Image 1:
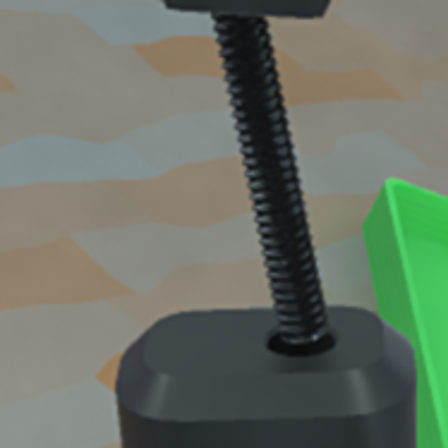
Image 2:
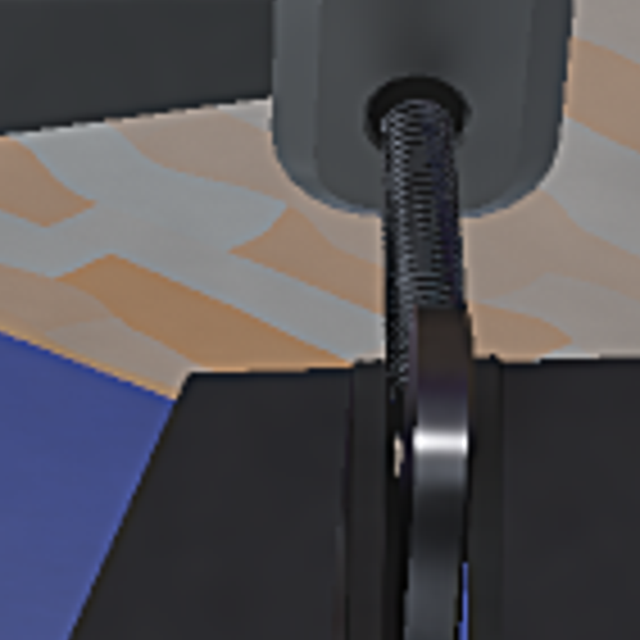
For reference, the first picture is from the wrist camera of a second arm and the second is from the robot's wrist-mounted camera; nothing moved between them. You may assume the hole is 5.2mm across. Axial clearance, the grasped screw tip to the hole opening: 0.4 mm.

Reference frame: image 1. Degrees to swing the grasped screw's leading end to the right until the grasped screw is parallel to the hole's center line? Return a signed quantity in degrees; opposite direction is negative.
-8
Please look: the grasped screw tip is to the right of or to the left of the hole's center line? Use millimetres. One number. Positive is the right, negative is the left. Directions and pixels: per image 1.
0.3
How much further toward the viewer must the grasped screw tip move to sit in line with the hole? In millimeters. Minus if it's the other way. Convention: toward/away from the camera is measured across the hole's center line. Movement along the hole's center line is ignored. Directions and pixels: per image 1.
0.0
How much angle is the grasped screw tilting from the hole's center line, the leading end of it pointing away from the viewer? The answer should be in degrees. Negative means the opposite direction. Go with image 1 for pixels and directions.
-1
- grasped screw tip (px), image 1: (305, 333)
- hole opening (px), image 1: (301, 339)
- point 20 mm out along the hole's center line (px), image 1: (289, 84)
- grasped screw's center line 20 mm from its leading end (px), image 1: (252, 81)
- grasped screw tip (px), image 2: (417, 129)
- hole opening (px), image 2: (417, 119)
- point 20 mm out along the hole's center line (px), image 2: (415, 373)
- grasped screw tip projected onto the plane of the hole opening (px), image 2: (417, 124)
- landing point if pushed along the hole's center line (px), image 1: (305, 338)
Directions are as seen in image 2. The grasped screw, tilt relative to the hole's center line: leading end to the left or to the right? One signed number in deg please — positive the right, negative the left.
-1
